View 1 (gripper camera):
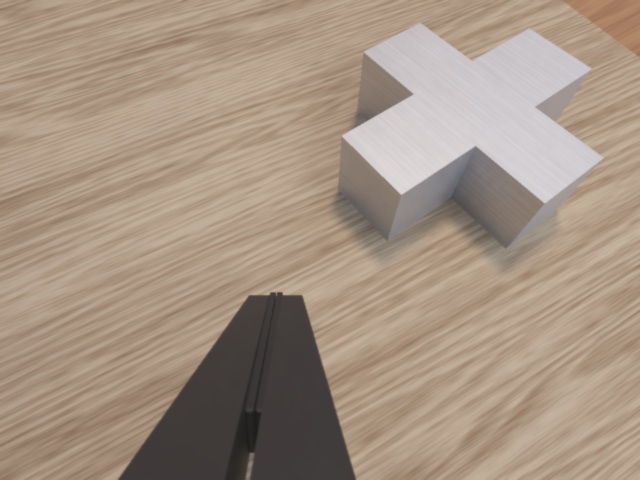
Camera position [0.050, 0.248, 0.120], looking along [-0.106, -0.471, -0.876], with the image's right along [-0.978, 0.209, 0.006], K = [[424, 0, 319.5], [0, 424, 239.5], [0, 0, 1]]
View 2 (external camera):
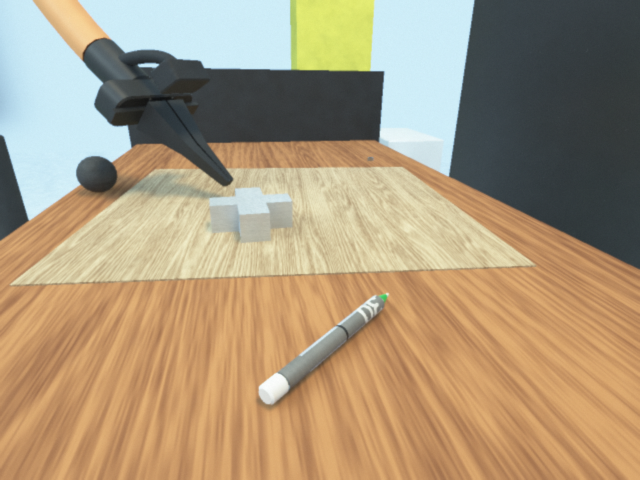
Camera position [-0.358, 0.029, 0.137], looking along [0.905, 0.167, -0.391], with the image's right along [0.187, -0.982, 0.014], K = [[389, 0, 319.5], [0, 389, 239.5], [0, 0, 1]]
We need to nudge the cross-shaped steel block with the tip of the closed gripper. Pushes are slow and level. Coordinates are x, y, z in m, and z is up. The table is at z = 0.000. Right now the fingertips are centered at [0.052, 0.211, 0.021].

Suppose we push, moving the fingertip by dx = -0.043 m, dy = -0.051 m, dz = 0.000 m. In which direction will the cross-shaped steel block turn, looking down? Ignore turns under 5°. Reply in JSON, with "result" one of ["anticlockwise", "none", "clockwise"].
{"result": "clockwise"}

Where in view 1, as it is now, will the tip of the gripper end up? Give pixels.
[386, 129]

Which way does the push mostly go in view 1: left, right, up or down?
up

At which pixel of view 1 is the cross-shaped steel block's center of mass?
[461, 130]

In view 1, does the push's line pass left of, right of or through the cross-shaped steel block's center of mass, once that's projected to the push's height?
Left of it

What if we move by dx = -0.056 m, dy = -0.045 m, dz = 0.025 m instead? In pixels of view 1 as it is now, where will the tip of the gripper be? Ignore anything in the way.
[455, 70]

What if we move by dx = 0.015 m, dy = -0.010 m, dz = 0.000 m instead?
[212, 282]

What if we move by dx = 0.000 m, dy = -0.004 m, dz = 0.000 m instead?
[274, 293]

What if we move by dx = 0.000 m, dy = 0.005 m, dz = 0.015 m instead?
[274, 306]
